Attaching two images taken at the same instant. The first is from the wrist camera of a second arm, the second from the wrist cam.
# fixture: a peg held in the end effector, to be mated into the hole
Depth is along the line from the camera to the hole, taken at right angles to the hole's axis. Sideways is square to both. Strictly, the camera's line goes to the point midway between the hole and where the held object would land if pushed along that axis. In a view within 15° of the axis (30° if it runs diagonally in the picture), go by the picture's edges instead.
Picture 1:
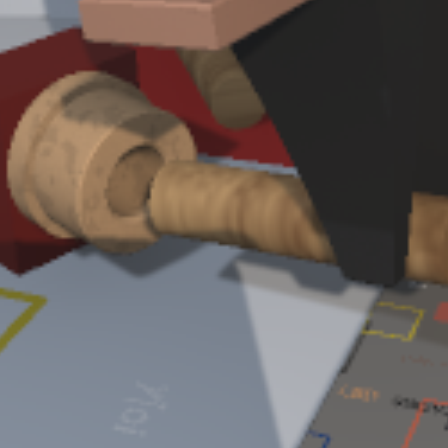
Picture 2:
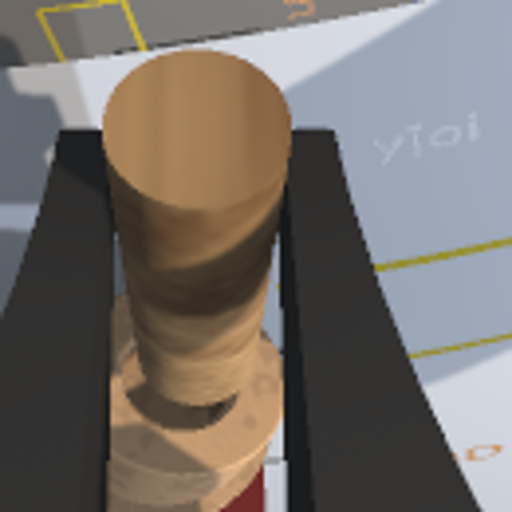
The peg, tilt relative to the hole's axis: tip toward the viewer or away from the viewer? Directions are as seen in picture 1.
toward
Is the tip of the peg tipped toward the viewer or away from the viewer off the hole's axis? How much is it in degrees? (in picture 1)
5° toward
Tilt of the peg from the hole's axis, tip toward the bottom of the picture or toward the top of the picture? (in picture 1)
down
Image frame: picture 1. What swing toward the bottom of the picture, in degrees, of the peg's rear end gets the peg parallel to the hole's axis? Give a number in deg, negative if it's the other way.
14
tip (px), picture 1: (173, 196)
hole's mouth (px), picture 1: (140, 183)
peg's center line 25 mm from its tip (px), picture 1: (292, 216)
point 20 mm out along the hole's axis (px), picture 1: (213, 220)
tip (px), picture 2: (196, 352)
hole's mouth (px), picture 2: (178, 376)
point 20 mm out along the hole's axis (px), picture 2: (219, 310)
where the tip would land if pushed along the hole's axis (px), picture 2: (178, 382)
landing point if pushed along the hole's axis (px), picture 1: (139, 179)
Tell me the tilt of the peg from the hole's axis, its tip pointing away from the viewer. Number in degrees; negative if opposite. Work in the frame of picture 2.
12
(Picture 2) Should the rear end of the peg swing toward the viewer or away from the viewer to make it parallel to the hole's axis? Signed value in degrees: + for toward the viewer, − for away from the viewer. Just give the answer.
-12
